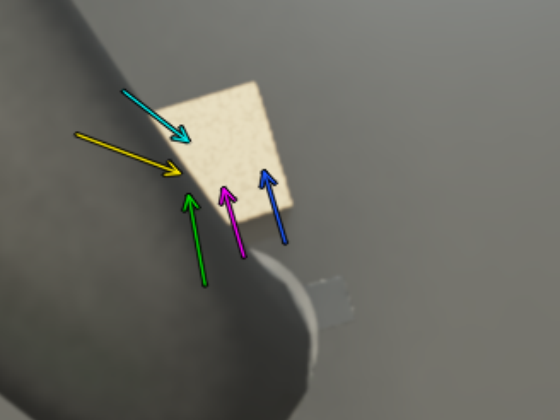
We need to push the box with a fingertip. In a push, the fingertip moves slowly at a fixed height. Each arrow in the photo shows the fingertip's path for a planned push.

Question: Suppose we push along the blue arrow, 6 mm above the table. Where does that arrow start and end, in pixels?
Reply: From (285, 242) to (264, 172)

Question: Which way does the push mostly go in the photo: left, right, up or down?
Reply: up

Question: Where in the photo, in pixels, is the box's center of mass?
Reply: (215, 162)

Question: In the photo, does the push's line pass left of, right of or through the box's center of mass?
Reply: Right of it

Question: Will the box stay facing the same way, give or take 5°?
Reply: No
